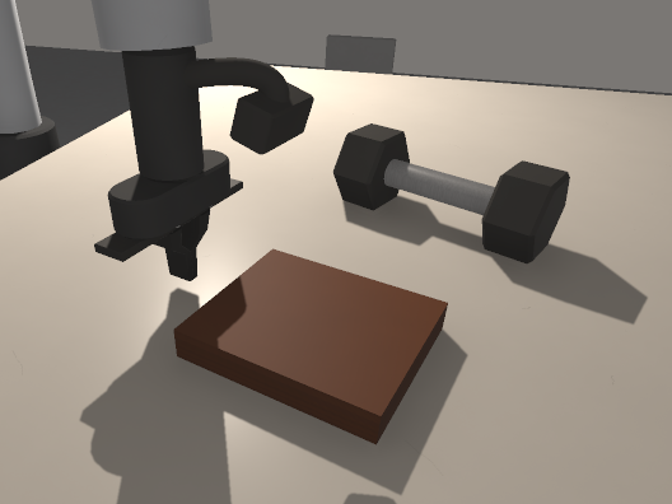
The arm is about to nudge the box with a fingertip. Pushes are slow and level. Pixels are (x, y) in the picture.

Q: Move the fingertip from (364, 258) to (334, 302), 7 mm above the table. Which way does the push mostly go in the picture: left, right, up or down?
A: down

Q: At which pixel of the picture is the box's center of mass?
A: (315, 329)

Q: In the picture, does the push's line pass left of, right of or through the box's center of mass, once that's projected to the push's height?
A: Through it

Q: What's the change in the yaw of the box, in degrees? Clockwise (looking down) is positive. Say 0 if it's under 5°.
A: 0
